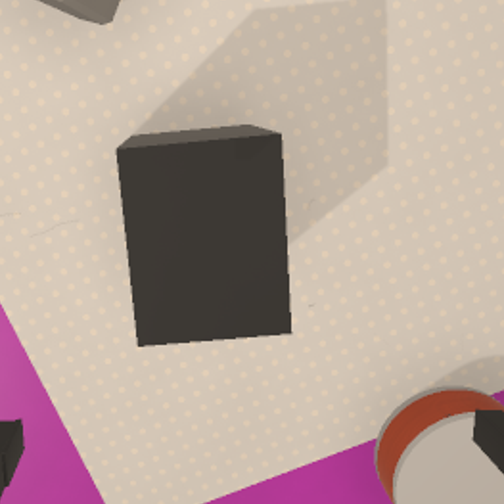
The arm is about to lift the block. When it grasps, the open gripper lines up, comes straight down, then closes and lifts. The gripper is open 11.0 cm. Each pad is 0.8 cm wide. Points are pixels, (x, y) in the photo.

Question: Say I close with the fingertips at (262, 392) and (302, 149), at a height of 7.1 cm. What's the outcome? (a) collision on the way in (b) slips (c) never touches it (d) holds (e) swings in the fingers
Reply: b
